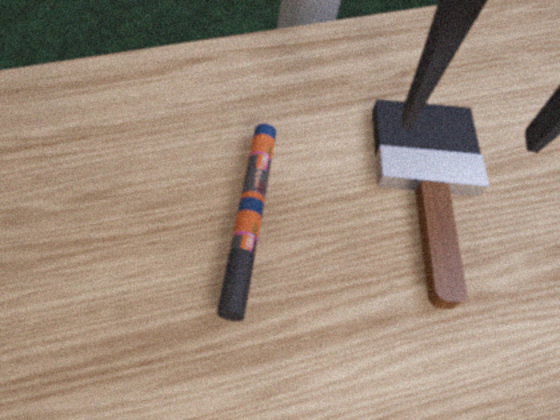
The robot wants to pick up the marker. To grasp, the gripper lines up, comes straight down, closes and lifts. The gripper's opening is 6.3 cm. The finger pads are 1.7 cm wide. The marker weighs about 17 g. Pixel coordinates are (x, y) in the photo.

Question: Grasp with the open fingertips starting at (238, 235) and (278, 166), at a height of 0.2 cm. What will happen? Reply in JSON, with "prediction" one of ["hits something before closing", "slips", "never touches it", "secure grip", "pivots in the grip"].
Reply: {"prediction": "hits something before closing"}
